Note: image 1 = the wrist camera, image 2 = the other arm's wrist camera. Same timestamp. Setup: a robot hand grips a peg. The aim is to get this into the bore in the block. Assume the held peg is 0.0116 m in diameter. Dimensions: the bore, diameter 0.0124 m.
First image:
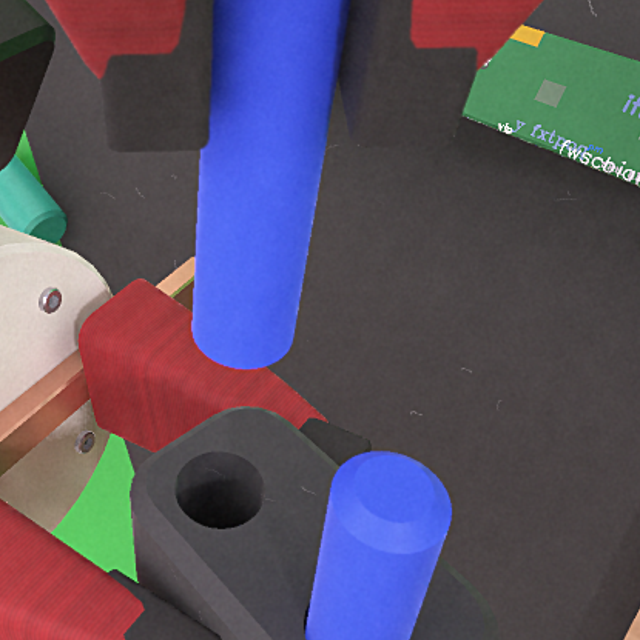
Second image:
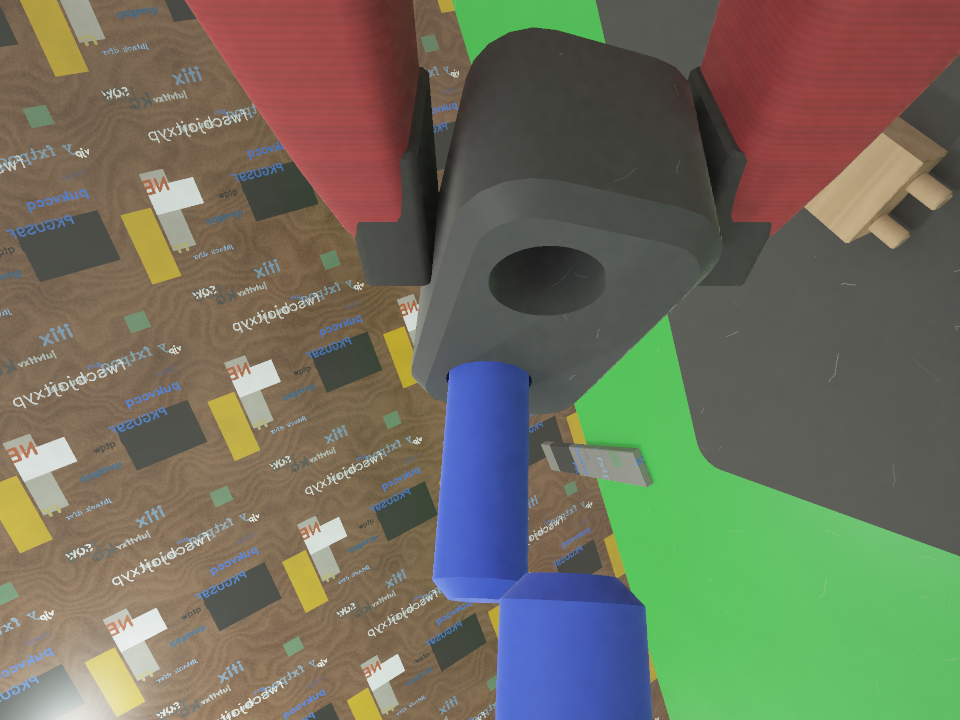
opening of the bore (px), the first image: (219, 488)
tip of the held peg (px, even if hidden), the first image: (241, 341)
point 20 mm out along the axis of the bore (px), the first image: (222, 393)
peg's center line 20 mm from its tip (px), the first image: (255, 209)
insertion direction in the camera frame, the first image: [0.02, 0.77, 0.64]
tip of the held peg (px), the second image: (570, 576)
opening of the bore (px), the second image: (547, 284)
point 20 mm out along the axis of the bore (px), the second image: (549, 470)
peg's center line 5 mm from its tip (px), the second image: (571, 644)
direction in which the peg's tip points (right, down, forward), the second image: [0.05, -0.91, 0.42]
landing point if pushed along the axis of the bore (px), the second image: (562, 290)
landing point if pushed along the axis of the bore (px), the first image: (234, 484)
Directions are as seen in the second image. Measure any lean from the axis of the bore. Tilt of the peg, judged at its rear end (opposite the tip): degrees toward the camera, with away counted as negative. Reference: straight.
-2.8°
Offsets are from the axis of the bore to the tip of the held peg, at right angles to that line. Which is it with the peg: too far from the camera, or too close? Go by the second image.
Too far from the camera, 1.4 mm.
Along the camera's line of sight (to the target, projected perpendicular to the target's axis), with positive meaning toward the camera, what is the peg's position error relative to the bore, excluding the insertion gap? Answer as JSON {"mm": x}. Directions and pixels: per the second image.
{"mm": -1.4}
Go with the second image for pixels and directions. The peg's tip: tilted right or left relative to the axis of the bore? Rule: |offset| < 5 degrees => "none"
none
